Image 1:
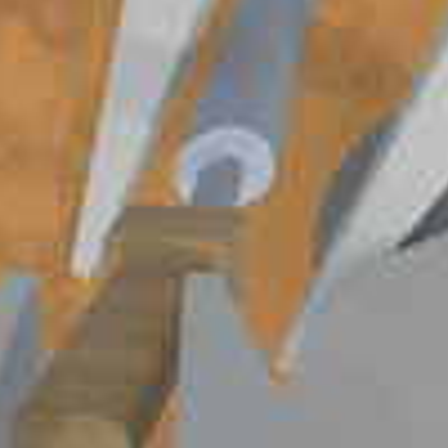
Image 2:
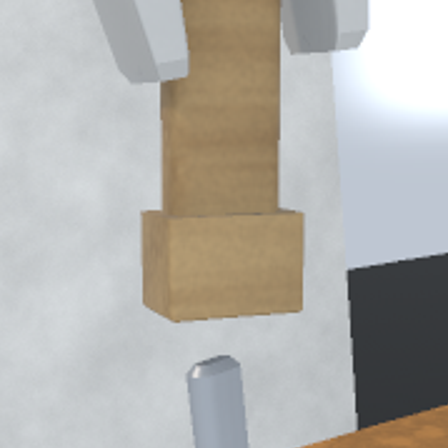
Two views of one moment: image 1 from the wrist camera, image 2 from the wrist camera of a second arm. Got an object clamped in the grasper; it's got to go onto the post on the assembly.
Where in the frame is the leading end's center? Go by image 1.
(184,250)
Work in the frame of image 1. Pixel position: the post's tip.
(201,239)
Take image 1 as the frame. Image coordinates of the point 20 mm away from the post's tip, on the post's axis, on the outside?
(180,307)
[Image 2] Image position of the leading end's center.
(221,308)
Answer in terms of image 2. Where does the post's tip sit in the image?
(212,360)
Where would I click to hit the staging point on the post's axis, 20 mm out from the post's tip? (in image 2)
(193,174)
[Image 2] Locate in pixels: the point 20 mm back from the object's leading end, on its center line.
(220,118)
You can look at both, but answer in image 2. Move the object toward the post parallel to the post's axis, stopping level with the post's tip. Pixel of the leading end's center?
(226,359)
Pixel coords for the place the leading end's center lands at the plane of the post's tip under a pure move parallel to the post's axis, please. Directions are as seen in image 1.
(190,233)
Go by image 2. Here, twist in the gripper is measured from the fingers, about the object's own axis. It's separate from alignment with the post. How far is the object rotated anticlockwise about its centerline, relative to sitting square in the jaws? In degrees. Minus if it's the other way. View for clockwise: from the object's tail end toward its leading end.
0
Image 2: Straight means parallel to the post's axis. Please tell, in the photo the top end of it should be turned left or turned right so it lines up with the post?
left
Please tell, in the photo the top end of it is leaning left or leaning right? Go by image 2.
right
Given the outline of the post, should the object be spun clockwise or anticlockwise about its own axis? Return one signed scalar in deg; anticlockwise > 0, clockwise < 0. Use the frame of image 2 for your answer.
29
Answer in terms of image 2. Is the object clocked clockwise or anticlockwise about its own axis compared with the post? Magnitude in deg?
29 deg clockwise
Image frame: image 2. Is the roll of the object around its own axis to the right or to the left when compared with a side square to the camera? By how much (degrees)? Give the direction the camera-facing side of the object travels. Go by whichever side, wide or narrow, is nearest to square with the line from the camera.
19 deg right
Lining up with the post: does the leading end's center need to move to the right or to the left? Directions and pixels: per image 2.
left
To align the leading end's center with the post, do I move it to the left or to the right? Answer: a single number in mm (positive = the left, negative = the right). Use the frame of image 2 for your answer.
1
